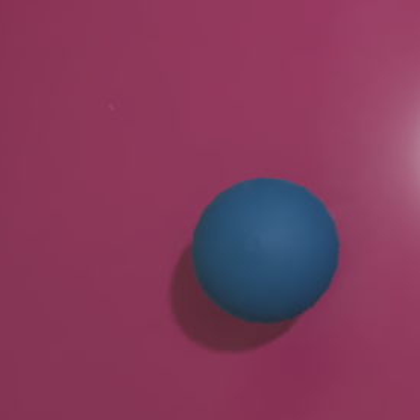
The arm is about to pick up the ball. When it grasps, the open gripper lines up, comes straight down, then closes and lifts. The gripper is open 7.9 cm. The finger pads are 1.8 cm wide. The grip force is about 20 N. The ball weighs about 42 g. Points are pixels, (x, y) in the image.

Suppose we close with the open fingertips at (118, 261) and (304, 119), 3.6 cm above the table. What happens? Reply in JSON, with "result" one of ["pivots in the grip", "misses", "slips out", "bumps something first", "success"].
{"result": "slips out"}
